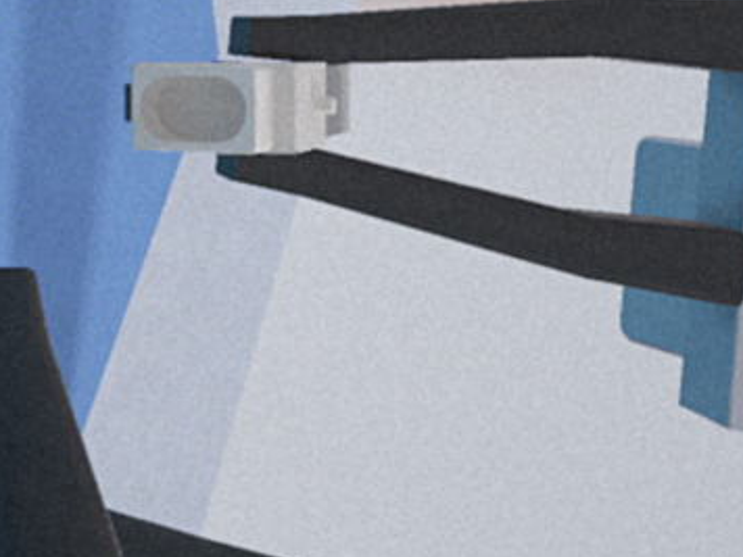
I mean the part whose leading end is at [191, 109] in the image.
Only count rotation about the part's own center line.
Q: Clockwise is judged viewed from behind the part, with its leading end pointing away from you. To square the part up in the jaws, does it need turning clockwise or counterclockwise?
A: Counterclockwise
